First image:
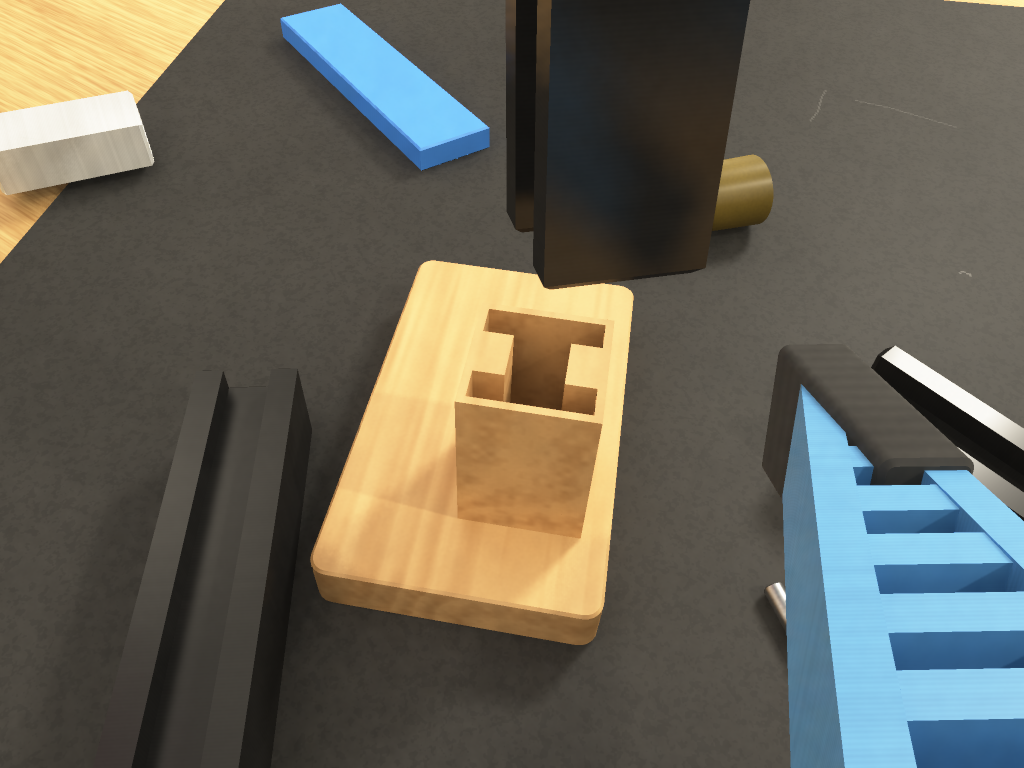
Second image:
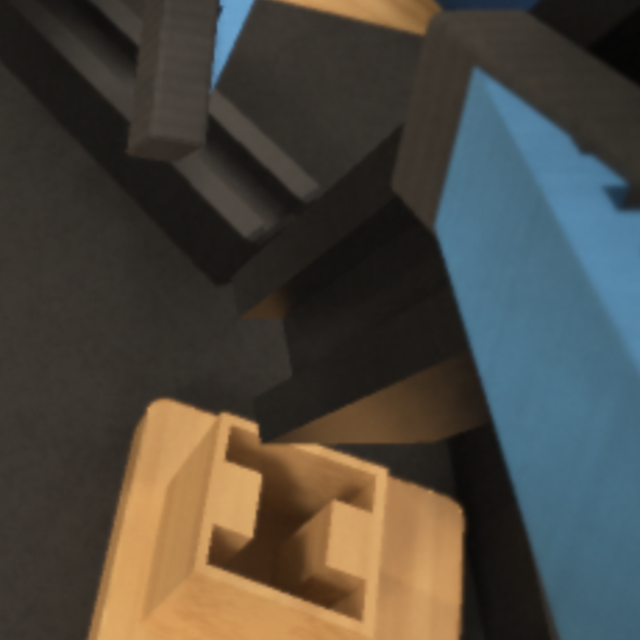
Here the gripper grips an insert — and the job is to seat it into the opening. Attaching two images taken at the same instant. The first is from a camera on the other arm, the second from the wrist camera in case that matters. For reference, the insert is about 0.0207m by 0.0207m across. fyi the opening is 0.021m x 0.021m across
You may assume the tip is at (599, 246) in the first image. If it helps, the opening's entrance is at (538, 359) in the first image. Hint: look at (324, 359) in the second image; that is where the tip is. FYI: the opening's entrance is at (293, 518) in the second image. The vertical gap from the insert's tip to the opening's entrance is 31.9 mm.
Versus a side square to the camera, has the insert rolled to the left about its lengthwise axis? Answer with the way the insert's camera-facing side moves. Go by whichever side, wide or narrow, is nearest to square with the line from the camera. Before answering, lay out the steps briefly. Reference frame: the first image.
Across its tip, its midline runs from (532, 253) to (664, 239)
Square to the camera, that would run from (530, 242) to (669, 250)
So it's rolled about 20° to the right
Final answer: no
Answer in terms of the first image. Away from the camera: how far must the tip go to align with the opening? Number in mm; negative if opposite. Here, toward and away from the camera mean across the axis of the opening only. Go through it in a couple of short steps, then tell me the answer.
The first image: tip at (599, 246), opening at (538, 359)
The second image: tip at (324, 359), opening at (293, 518)
Let g be the gap along the axis, d the offset away from the first image's camera, and s the offset to the right in the first image
s ≈ 7.1 mm
In the first image it looks 15.6 mm out along the axis: 0.69 g + 0.73 d - 0.03 s = 15.6
In the second image it looks 16.4 mm out along the axis: 0.44 g - 0.73 d - 0.52 s = 16.4
Solving: g = 31.8 mm, d = -8.4 mm
Final answer: +8.4
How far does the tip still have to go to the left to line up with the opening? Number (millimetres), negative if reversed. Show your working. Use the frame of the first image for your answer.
Tip at (599, 246), opening at (538, 359)
Gap along the axis ≈ 31.9 mm
Pushed straight in, it lands at (576, 401)
Its miss has a component of 42.7 px to the right
Scale that way ≈ 6.04 px/mm
Offset = 42.7 / 6.04 = 7.1 mm
Final answer: +7.1
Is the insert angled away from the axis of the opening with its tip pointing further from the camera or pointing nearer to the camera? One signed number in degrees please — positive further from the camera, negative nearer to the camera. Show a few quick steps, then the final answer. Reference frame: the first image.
Tip at (599, 246)
20 mm back along its center line: (610, 94)
If it were straight, that would be at (620, 108)
The difference has a component of 15.3 px further from the camera
At about 4.39 px/mm, that's 15.3 / 4.39 = 3.5 mm
Its tail end leans asin(3.5 / 20) = 10° that way, so its tip points nearer to the camera
Final answer: -10
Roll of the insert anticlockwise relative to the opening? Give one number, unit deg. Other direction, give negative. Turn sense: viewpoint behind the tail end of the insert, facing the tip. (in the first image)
+22
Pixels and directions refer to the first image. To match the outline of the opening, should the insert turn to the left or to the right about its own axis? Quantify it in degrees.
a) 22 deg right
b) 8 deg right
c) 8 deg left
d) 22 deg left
d
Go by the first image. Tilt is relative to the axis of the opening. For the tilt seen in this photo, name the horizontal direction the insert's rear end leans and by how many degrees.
Left, 3°
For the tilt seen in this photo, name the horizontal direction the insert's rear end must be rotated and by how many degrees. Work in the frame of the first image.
Right, 3°
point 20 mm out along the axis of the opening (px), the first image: (546, 268)
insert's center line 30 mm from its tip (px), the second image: (438, 294)
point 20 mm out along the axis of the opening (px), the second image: (344, 472)
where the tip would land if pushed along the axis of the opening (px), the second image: (249, 446)
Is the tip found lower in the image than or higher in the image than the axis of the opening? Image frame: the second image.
higher
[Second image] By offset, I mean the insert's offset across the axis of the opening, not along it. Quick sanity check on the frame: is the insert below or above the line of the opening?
Above
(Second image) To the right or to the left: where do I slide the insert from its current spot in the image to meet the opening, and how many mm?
To the right, 4.1 mm
